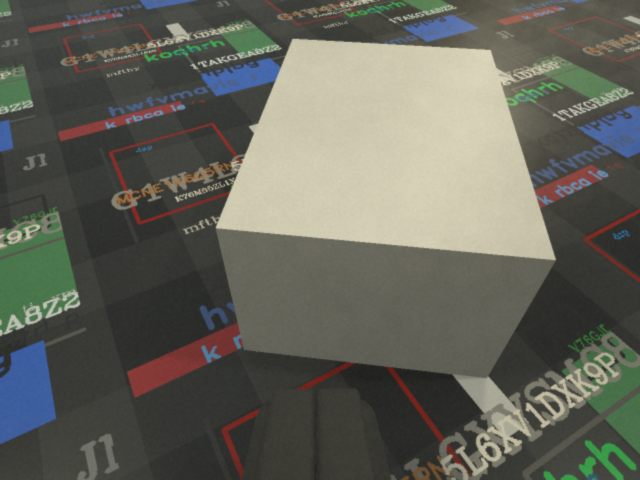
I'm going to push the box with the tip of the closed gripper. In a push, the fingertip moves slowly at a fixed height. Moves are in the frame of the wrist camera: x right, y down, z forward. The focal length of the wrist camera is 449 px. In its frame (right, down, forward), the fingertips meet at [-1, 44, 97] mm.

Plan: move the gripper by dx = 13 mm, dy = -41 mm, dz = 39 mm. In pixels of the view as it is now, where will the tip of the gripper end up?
[358, 247]

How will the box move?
It slides along with almost no turn.

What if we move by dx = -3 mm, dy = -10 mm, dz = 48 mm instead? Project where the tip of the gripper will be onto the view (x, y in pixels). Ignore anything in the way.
[306, 344]

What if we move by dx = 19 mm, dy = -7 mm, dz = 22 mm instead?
[387, 379]

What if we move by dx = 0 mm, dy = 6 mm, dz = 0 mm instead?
[316, 469]

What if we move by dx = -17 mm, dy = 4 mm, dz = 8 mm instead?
[244, 445]

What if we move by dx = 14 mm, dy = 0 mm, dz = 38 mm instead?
[362, 385]
